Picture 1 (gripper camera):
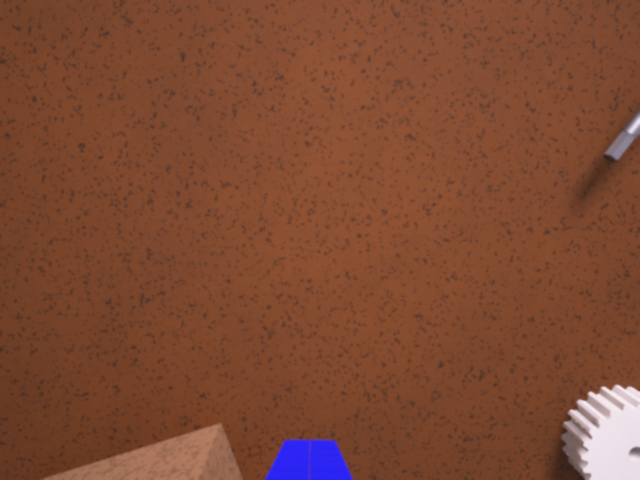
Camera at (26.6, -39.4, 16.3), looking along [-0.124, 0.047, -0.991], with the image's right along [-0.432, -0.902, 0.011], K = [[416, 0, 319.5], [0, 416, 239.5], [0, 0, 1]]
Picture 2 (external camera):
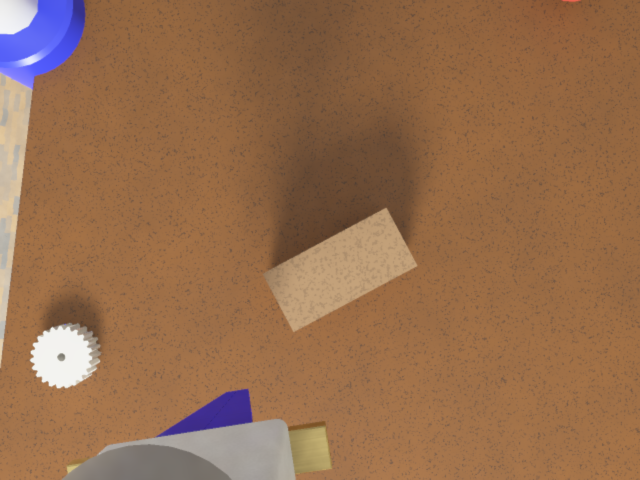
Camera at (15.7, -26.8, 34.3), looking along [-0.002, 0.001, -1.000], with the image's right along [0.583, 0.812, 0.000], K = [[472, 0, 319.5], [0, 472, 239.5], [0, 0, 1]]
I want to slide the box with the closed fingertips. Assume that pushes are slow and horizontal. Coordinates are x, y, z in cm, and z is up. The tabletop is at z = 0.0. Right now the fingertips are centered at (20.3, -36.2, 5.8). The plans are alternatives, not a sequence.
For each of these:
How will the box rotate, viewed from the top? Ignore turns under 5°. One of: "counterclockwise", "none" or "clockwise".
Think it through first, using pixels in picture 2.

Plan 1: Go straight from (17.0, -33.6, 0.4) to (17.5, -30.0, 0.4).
Center of mass: (338, 267)
Path: (254, 311) to (298, 287)
The line of the push goes through the center of mass.
That leaves almost no lever to turn it.
Answer: none

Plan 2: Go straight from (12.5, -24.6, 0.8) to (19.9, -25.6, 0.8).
Center of mass: (338, 267)
Path: (319, 186) to (368, 279)
Looking along the push, its line passes 1.5 cm left of the center of mass.
Pushing on the left turns it clockwise.
Answer: clockwise

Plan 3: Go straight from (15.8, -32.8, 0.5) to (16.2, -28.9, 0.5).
Center of mass: (338, 267)
Path: (253, 290) to (300, 263)
Looking along the push, its line passes 1.5 cm left of the center of mass.
Pushing on the left turns it clockwise.
Answer: clockwise

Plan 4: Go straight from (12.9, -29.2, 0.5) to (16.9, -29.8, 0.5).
Center of mass: (338, 267)
Path: (270, 229) to (297, 278)
Looking along the push, its line passes 3.0 cm right of the center of mass.
Pushing on the right turns it counterclockwise.
Answer: counterclockwise

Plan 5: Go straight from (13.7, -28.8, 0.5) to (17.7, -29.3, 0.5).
Center of mass: (338, 267)
Path: (281, 234) to (308, 284)
Looking along the push, its line passes 2.5 cm right of the center of mass.
Pushing on the right turns it counterclockwise.
Answer: counterclockwise
